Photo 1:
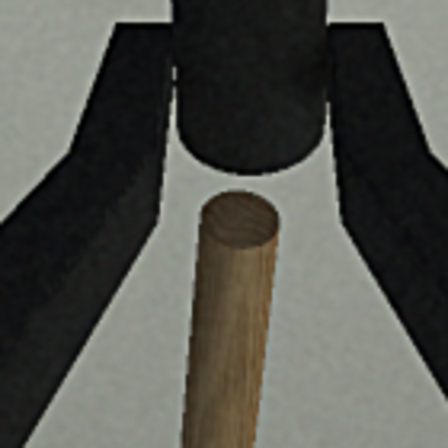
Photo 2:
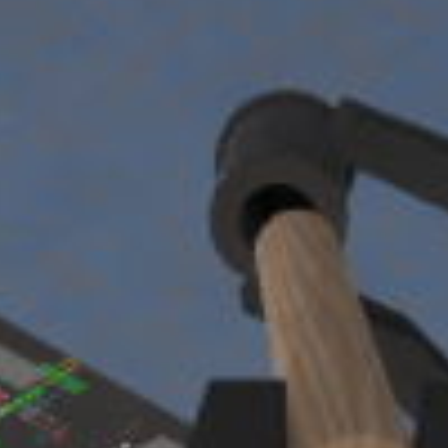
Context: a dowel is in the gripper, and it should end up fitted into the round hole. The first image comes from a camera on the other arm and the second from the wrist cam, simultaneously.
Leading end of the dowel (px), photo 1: (240, 218)
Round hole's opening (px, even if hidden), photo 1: (251, 123)
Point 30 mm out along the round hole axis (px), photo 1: (254, 298)
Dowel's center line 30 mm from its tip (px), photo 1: (222, 392)
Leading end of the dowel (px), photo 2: (297, 250)
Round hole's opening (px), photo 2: (278, 221)
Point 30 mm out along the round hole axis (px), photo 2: (268, 298)
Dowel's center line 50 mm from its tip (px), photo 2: (330, 383)
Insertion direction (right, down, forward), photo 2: [-0.03, -0.19, 0.98]
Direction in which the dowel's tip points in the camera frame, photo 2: [-0.12, -0.13, 0.98]
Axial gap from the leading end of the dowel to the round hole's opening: 13 mm
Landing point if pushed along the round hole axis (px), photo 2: (299, 219)
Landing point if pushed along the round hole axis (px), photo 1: (238, 137)
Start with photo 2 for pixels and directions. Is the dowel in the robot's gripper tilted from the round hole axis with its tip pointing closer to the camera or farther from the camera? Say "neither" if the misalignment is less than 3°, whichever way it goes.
Farther
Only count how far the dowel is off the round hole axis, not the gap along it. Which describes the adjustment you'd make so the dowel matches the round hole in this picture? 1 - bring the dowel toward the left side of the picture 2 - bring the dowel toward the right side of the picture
1
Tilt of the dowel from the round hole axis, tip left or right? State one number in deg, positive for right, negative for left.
-4.8
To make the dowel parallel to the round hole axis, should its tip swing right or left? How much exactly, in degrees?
Right, 4.8°
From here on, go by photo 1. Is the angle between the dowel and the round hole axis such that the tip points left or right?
Right
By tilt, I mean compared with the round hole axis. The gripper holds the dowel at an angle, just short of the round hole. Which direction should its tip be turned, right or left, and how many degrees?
Left, 5.6 degrees
